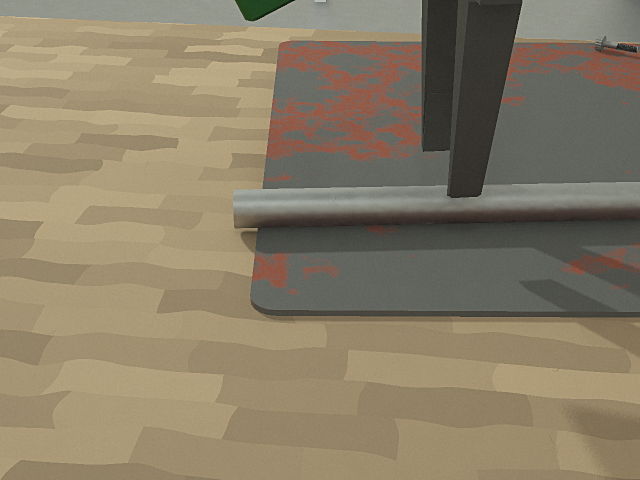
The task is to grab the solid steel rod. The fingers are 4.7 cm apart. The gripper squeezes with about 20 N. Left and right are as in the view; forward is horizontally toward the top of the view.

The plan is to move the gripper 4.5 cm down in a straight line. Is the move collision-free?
No.
